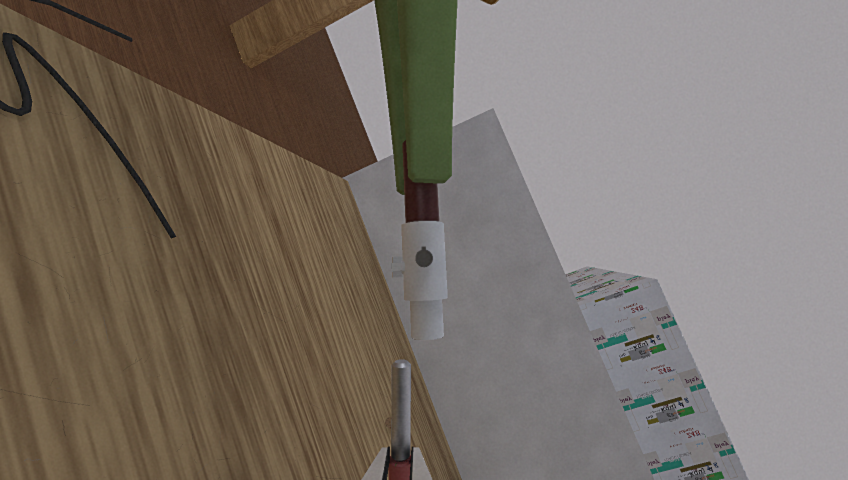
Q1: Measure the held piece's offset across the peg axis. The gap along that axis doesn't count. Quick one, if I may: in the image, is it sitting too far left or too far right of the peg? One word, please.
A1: right
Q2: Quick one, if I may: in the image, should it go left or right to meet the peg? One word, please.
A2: left
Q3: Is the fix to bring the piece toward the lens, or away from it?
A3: Toward the lens, 3 mm.
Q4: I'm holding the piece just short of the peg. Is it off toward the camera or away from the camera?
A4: It's off away from the camera.
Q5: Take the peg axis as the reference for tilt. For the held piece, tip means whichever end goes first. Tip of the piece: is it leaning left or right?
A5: Right.
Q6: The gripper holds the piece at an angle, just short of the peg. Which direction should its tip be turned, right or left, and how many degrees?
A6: Left, 2.5 degrees
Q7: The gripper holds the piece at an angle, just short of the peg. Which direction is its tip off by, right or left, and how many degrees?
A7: Right, 2.5 degrees
